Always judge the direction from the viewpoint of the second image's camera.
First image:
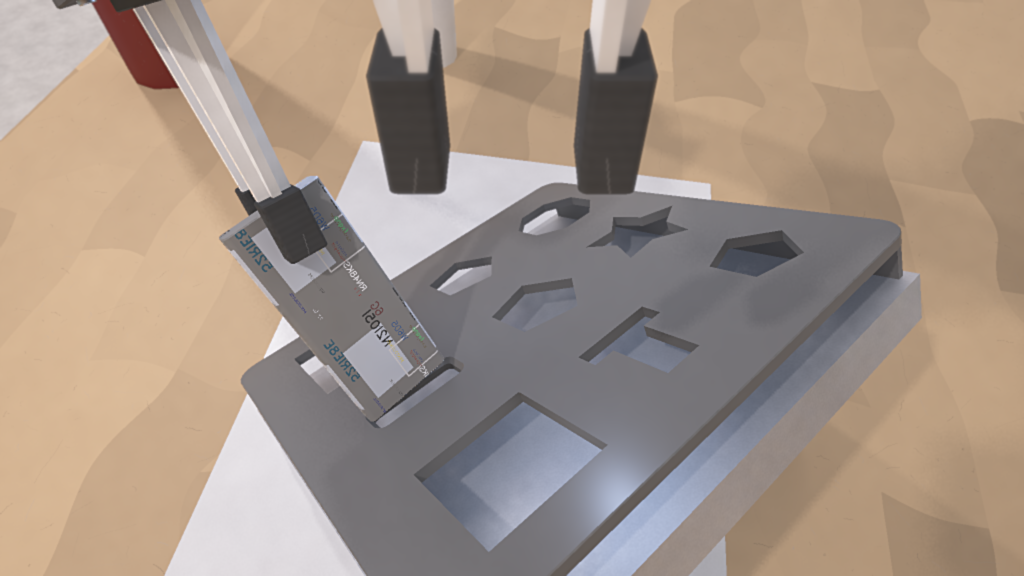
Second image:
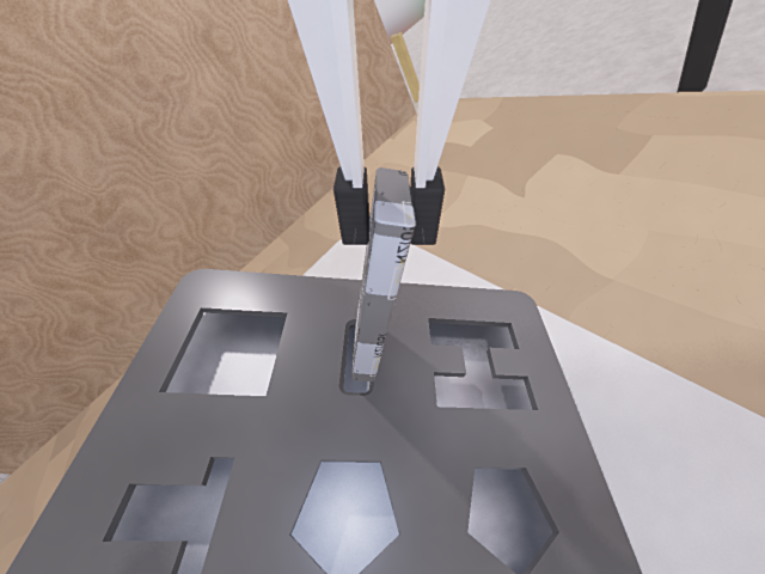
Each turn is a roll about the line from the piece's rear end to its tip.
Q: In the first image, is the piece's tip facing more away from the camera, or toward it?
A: Away
